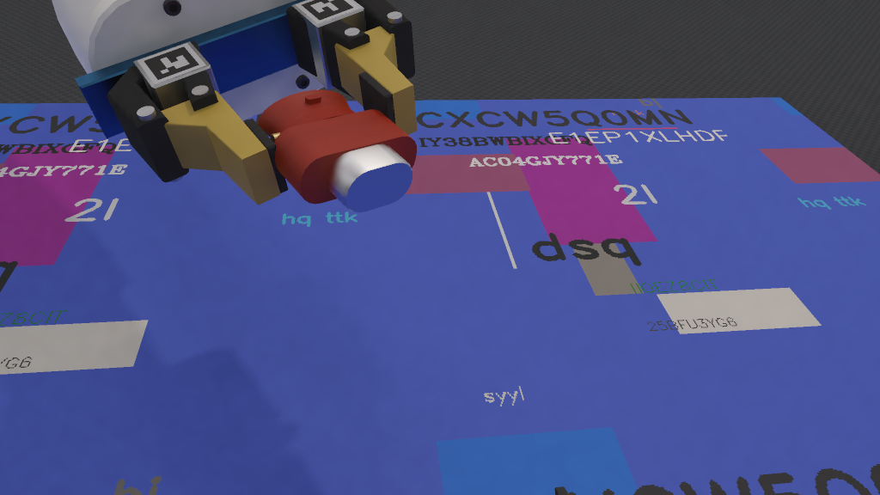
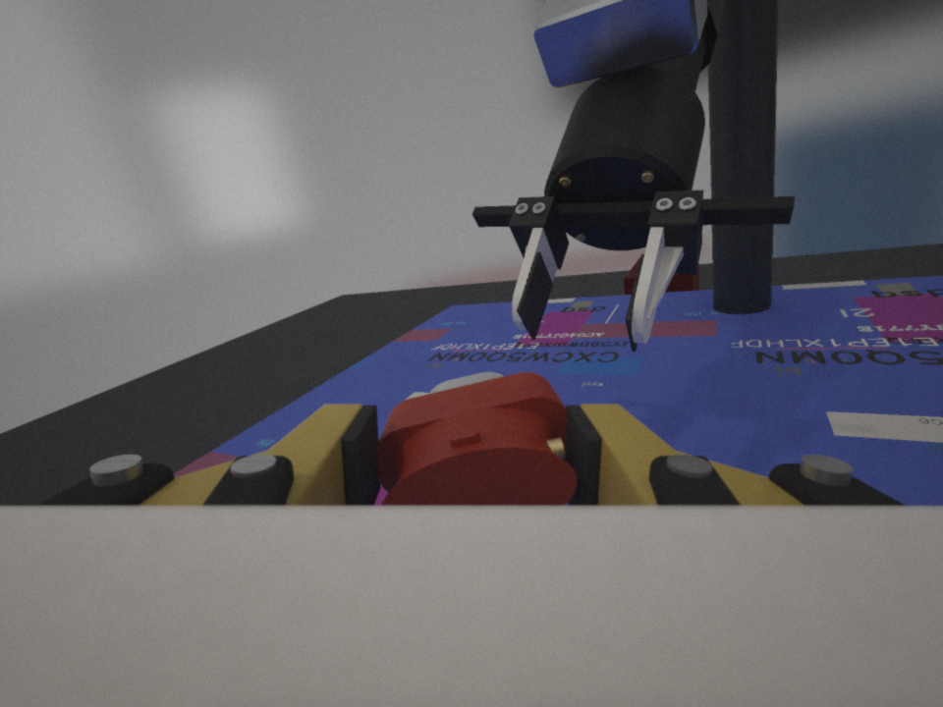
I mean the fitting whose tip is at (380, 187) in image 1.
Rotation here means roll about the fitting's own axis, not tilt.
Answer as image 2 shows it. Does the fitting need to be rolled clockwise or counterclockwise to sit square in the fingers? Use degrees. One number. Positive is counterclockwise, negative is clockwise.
-13
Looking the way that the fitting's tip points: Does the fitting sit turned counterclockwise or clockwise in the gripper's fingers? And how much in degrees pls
13° counterclockwise
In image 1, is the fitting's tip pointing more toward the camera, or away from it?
toward
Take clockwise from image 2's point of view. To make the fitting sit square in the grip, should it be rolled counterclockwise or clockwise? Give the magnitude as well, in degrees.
13° clockwise
